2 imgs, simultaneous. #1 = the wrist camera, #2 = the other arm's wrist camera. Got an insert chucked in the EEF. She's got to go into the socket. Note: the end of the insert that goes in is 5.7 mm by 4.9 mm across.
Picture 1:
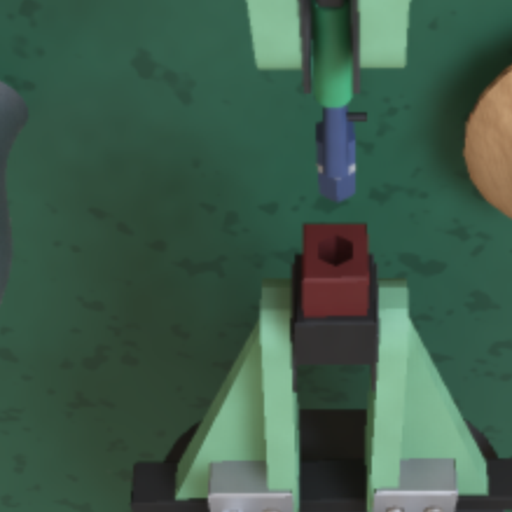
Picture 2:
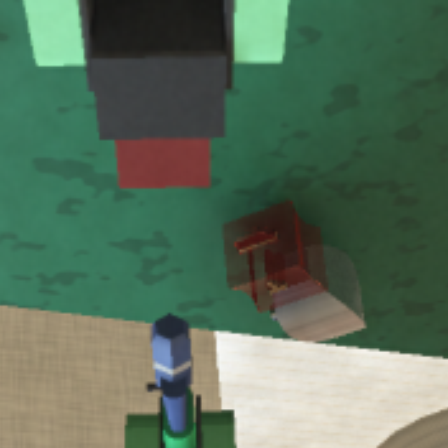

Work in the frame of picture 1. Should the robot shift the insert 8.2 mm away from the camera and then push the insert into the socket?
Yes. It's already straight, so go ahead.
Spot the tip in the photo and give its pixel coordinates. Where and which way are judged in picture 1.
[337, 190]
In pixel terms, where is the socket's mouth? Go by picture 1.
[335, 250]
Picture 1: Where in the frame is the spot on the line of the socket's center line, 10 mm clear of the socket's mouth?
[335, 212]
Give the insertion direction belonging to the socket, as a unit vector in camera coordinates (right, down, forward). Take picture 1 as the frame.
[-0.04, 0.57, 0.82]
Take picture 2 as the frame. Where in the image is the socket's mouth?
[164, 151]
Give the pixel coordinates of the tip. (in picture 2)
[169, 326]
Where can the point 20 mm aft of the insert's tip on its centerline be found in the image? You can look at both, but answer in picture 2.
[177, 402]
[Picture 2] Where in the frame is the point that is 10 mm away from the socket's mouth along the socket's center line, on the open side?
[166, 202]
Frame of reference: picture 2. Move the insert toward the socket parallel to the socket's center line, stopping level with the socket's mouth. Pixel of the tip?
[164, 208]
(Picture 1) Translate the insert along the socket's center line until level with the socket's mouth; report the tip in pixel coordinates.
[336, 294]
